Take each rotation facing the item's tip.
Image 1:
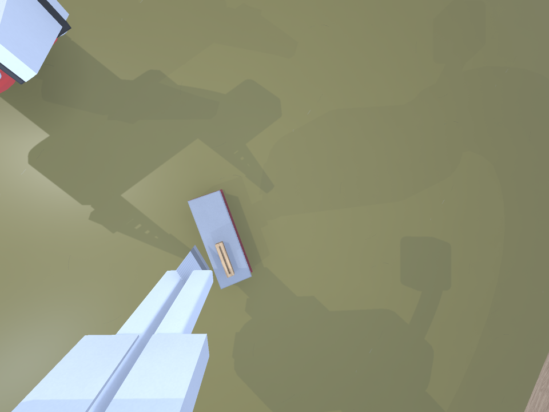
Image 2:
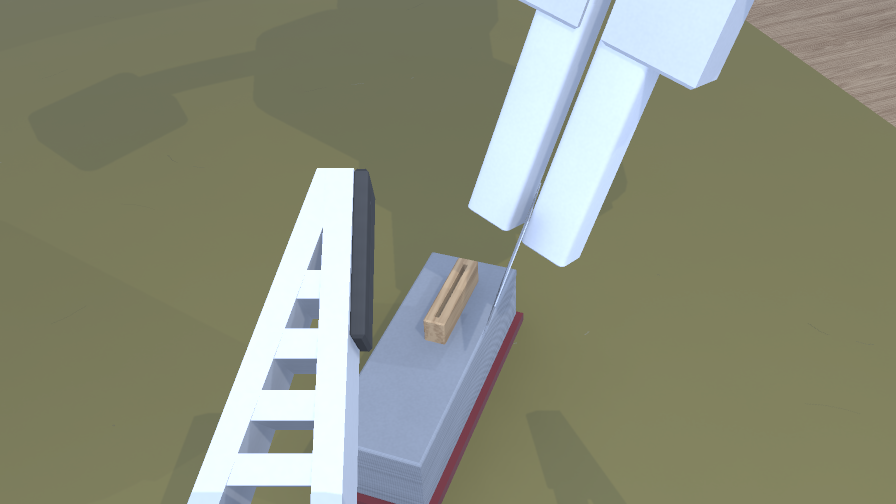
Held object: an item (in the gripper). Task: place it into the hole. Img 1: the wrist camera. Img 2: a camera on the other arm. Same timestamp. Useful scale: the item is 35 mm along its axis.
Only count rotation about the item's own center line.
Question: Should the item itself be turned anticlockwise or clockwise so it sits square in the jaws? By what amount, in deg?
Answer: 24° anticlockwise

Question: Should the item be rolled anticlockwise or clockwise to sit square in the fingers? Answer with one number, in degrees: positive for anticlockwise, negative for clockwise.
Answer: 24
